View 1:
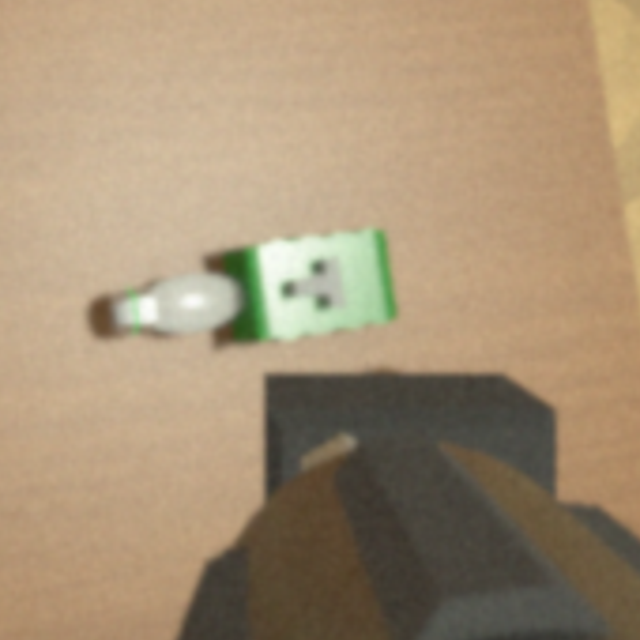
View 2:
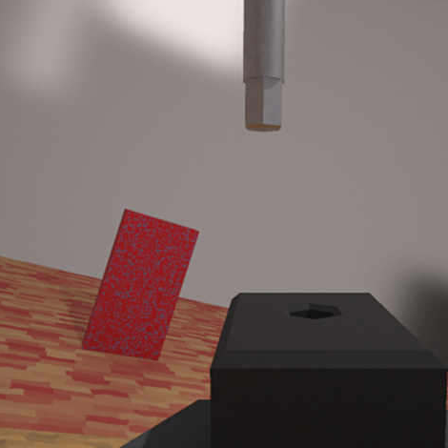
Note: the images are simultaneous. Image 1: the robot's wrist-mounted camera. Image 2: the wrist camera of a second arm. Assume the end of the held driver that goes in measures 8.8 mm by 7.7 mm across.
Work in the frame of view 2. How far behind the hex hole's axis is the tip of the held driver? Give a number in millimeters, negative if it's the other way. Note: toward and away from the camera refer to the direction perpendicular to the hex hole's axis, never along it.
14.8

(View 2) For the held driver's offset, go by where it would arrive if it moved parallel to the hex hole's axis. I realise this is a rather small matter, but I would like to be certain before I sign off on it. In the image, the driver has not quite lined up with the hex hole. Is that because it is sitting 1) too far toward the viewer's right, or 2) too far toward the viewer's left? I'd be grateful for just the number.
2

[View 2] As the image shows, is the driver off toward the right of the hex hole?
No
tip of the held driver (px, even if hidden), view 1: [343, 482]
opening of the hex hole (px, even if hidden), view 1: [414, 577]
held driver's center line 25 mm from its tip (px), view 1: [360, 527]
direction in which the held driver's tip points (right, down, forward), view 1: [-0.02, 0.14, 0.99]
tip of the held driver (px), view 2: [263, 129]
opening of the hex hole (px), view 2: [312, 310]
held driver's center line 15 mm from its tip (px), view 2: [263, 57]
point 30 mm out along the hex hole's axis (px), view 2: [313, 149]
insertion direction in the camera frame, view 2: [0.00, 1.00, 0.08]
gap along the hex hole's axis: 35.7 mm
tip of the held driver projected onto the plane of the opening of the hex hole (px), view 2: [263, 293]
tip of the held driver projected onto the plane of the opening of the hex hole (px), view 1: [328, 434]
